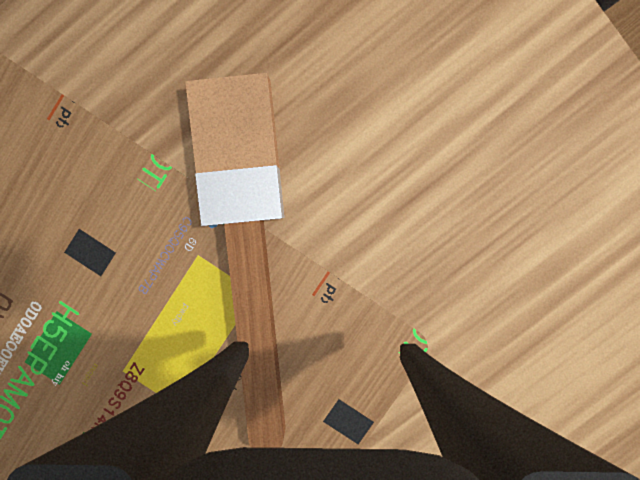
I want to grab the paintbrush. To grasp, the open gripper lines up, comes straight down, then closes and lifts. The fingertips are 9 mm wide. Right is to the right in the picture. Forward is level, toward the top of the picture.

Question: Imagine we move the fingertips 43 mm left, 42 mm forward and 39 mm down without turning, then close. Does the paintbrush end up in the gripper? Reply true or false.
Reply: true
